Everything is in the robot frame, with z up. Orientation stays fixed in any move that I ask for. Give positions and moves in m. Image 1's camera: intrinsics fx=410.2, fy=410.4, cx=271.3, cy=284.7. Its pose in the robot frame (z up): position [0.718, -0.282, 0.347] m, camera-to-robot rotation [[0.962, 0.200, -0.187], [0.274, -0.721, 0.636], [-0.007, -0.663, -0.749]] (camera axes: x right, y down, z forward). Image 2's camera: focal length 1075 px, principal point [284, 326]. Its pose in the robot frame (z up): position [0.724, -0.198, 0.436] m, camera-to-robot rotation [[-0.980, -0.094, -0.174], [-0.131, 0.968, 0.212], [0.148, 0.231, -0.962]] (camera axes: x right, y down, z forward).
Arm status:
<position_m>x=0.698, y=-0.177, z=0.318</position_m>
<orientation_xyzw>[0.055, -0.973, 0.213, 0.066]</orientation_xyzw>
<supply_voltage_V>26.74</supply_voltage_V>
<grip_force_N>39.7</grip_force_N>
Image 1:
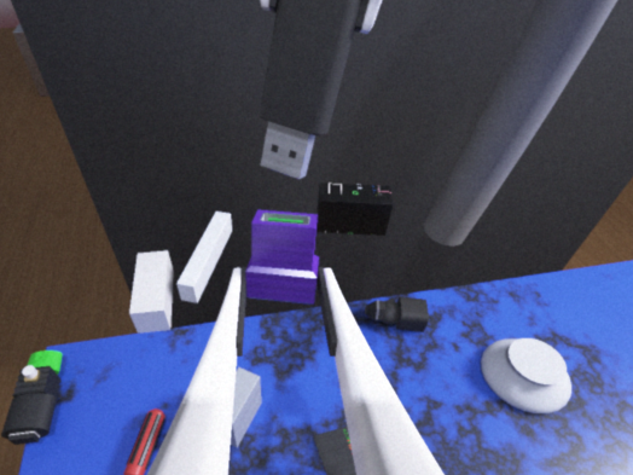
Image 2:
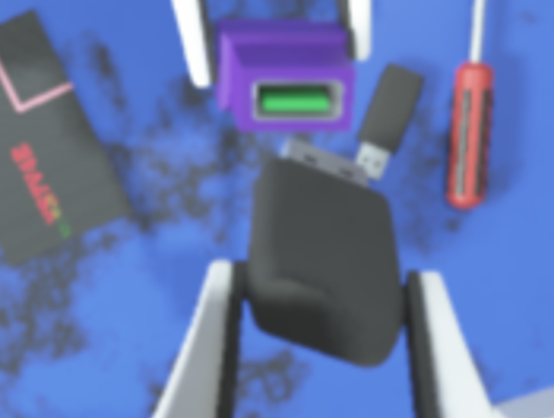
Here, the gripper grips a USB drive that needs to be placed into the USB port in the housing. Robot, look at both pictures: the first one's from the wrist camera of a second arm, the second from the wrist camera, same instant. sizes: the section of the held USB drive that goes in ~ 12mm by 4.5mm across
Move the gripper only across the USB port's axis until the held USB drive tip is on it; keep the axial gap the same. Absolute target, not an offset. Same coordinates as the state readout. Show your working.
Now at x=0.698, y=-0.177, z=0.318
Move by x=0.003, y=-0.005, z=0.002
x: 0.698 + 0.003 = 0.701
y: -0.177 - 0.005 = -0.182
z: 0.318 + 0.002 = 0.320
Final answer: x=0.701, y=-0.182, z=0.320
